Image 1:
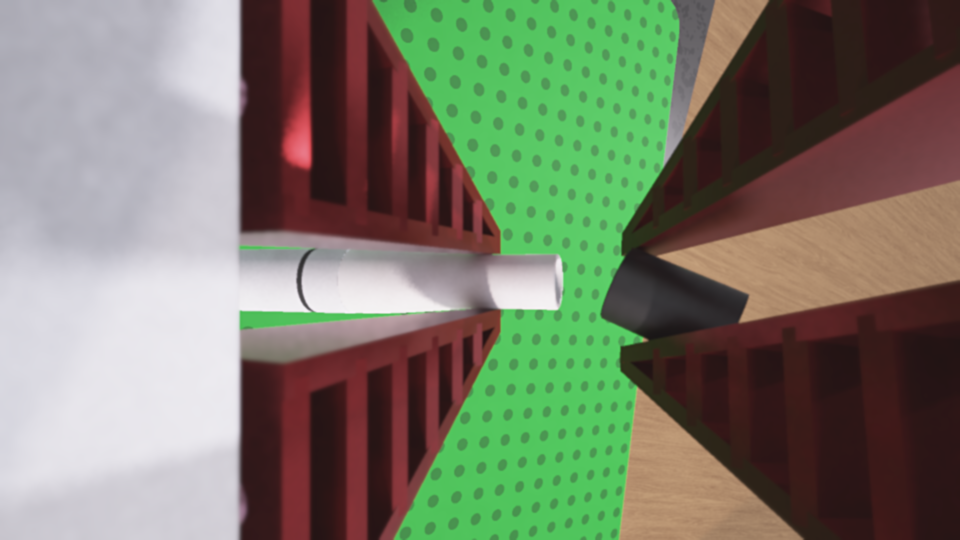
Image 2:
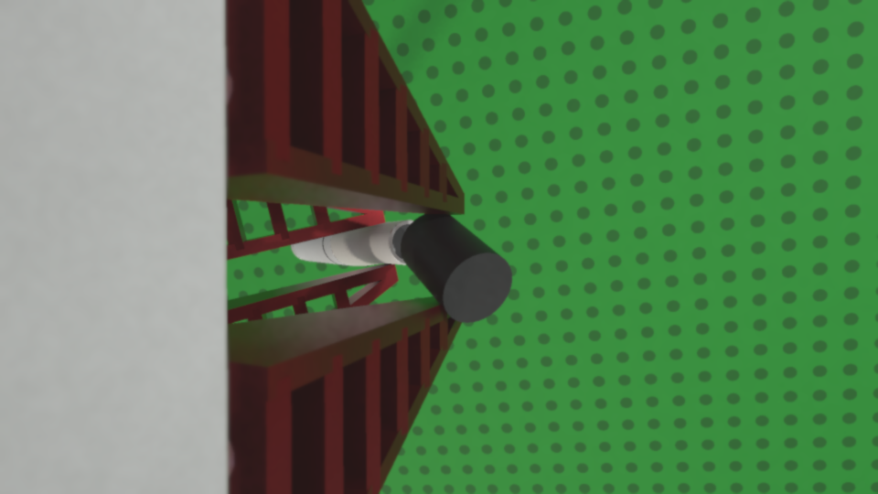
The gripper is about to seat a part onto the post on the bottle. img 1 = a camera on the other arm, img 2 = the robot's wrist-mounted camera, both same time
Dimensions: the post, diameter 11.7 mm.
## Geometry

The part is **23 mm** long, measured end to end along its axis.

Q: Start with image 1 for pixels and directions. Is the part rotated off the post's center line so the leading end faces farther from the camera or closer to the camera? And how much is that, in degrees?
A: Farther, 5°
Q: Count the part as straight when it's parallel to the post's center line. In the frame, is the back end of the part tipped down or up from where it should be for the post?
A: down
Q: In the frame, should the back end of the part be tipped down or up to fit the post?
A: up
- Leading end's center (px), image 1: [616, 282]
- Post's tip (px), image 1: [558, 281]
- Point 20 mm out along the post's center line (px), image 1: [657, 282]
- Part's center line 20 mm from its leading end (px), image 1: [712, 324]
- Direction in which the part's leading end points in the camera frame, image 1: [-0.85, -0.40, 0.35]
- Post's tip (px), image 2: [409, 242]
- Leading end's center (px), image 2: [431, 242]
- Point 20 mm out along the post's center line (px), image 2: [445, 241]
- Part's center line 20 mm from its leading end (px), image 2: [470, 280]
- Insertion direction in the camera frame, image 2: [-0.46, 0.00, 0.89]
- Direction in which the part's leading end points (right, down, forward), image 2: [-0.42, -0.41, 0.81]
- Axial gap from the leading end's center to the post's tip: 11.9 mm
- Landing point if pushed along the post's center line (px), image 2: [410, 242]
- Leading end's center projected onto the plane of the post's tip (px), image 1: [558, 282]
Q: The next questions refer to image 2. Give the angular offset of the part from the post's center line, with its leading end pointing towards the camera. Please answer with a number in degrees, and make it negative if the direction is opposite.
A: 0
